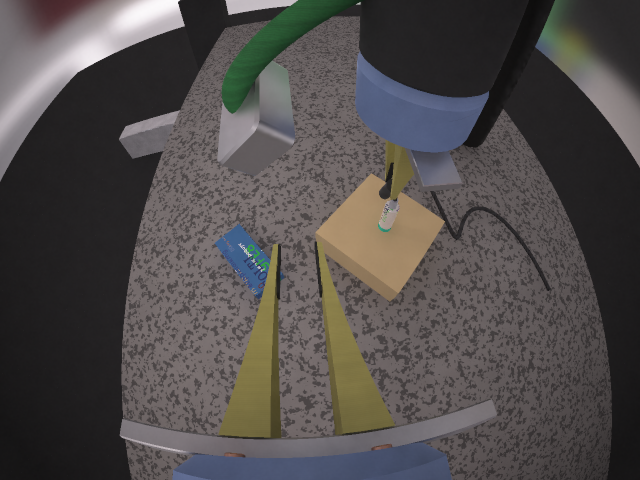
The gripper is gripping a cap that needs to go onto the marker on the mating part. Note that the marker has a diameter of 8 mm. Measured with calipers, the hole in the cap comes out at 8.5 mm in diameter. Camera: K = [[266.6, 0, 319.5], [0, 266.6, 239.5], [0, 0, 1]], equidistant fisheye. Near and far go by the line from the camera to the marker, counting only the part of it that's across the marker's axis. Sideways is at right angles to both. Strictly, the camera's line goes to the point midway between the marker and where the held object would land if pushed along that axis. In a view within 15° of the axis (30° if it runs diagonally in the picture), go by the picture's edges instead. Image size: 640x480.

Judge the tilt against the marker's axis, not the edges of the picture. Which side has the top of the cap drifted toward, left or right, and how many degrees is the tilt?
Right, 9°
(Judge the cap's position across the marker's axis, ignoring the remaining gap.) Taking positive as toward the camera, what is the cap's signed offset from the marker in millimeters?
+5.7 mm
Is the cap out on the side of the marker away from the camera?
No
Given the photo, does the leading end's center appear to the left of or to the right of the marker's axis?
Left
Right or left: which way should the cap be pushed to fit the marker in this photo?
It should be pushed to the right.
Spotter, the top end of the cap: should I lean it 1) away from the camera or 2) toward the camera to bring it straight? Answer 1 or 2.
1
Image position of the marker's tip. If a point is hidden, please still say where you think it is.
(396, 195)
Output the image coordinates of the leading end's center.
(384, 193)
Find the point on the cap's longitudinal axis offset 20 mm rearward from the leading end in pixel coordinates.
(389, 188)
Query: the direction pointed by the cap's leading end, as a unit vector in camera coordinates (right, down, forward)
[0.02, 0.04, 1.00]
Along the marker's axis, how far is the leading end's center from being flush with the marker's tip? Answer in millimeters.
4.1 mm
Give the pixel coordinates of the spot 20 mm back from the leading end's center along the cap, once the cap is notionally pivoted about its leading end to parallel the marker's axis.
(388, 179)
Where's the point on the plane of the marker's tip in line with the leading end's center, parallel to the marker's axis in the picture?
(383, 196)
